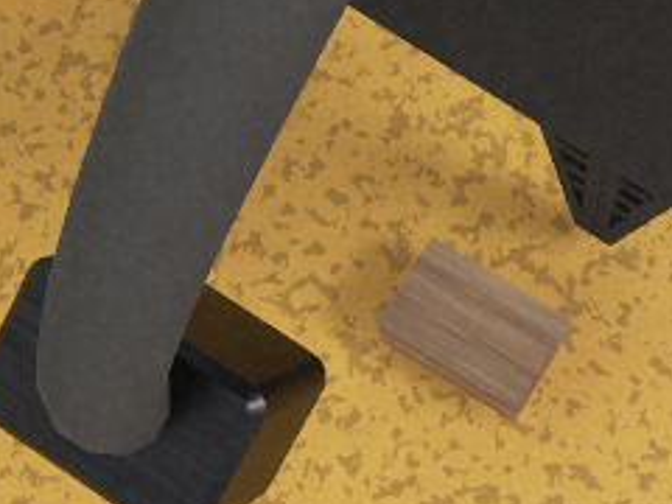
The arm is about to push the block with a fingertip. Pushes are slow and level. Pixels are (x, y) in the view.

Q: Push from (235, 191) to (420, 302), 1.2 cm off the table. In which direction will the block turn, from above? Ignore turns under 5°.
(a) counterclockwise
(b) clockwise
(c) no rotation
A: c
